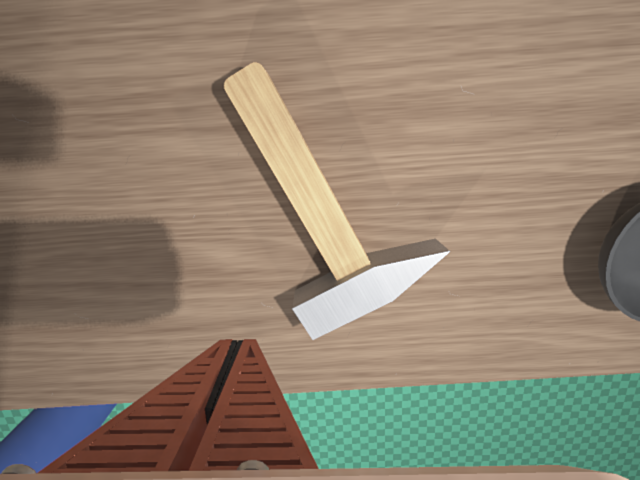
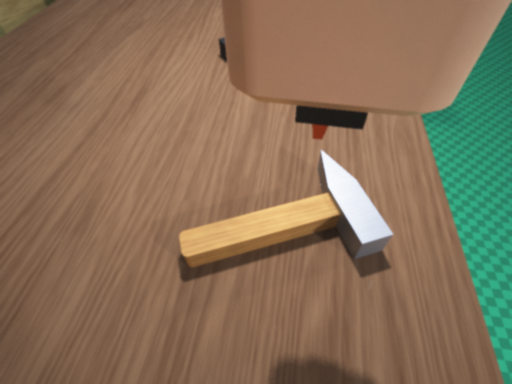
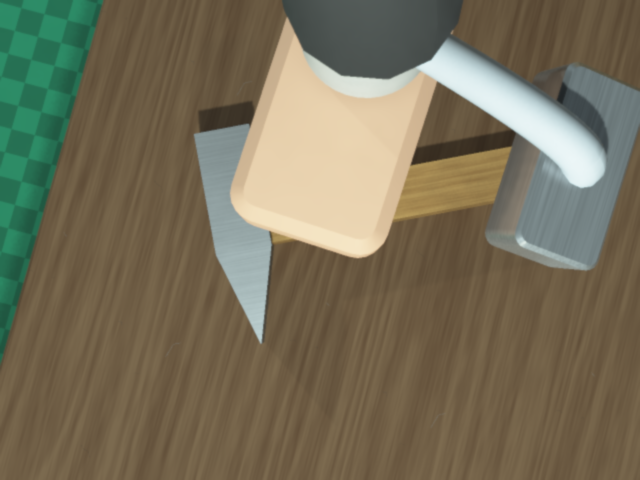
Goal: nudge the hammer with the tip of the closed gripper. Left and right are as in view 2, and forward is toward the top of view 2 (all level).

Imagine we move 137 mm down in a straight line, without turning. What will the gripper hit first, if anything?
Nothing
